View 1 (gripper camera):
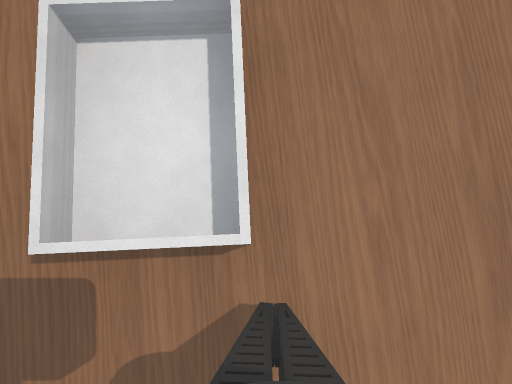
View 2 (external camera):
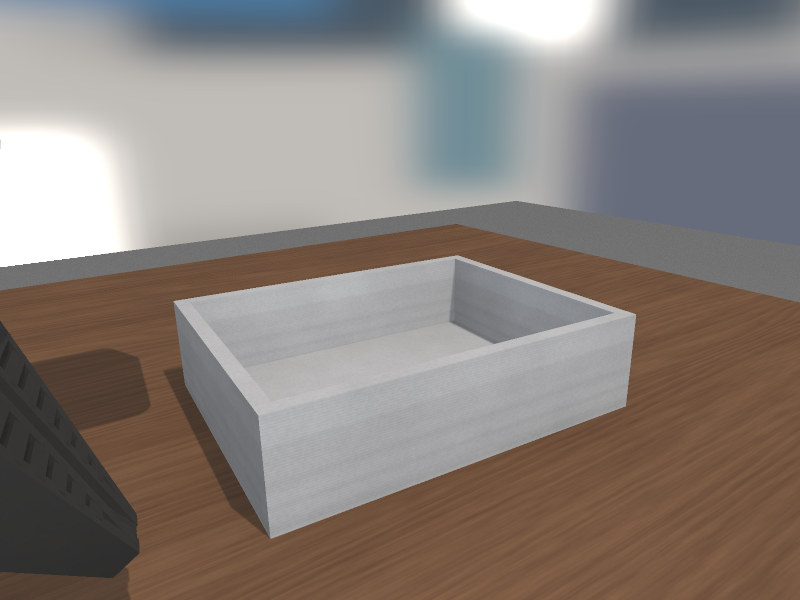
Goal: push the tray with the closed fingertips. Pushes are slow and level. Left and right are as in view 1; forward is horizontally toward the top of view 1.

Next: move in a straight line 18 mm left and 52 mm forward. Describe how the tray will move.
It slides, and turns counterclockwise by about 10° (seen from above).
